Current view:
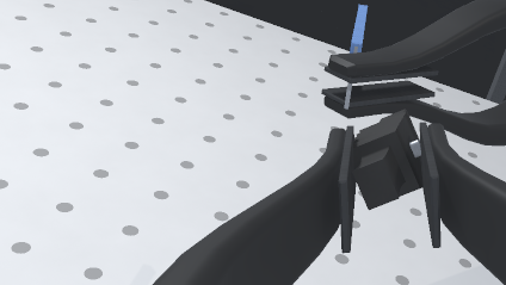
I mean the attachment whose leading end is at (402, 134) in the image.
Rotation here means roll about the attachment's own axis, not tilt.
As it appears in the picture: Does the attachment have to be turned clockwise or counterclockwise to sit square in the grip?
clockwise
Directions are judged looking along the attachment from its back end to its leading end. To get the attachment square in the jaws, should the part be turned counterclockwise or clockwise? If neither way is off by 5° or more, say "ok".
clockwise
